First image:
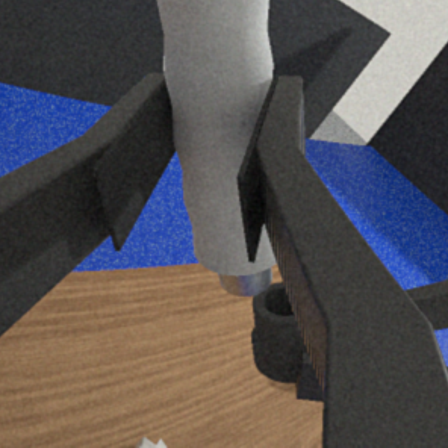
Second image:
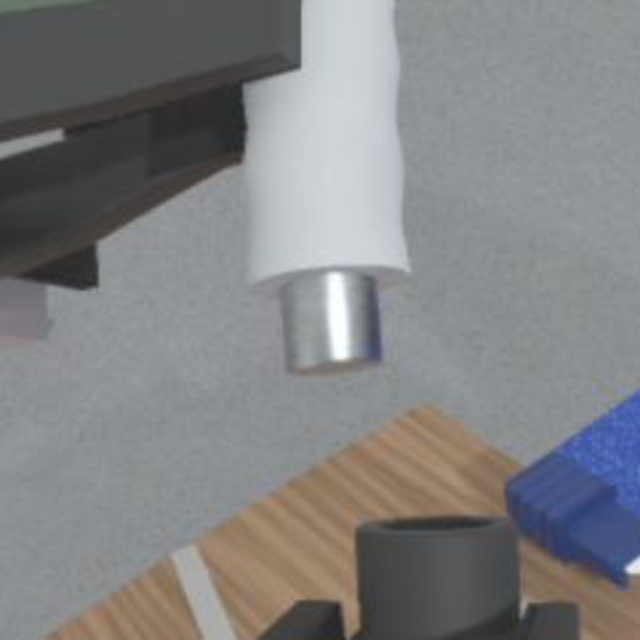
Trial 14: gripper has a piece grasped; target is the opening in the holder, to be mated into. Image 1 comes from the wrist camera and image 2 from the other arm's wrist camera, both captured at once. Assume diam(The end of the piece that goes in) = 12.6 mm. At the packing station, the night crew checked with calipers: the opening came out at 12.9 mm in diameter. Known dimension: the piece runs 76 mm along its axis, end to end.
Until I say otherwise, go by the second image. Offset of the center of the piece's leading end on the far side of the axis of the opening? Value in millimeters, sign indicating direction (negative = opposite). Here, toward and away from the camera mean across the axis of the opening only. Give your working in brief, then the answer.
The second image: tip at [334, 368], opening at [436, 523]
The first image: tip at [246, 279], opening at [286, 300]
Let g be the gap along the axis, d the offset away from the second image's camera, and s the offset to the right in the second image
s ≈ -11.9 mm
In the second image it looks 19.7 mm out along the axis: 0.99 g + 0.11 d + 0.01 s = 19.7
In the first image it looks -9.2 mm across the axis (right is positive): -0.97 d - 0.26 s = -9.2
Solving: g = 18.6 mm, d = 12.7 mm
Final answer: 12.7
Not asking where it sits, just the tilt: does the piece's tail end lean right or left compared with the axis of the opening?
left
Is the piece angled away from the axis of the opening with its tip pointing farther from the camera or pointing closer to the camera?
closer
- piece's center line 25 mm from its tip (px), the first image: [232, 193]
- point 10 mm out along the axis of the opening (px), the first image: [284, 272]
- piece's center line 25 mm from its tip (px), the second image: [323, 176]
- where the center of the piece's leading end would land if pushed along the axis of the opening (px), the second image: [338, 515]
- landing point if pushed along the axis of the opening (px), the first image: [252, 336]
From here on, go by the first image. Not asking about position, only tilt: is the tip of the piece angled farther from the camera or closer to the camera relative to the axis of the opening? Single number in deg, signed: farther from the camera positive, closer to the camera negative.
5
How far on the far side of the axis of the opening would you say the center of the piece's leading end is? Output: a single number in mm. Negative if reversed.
-14.3
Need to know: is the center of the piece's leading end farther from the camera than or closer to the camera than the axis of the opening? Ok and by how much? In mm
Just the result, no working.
14.3 mm closer
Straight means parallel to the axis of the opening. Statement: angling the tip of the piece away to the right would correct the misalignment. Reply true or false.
false
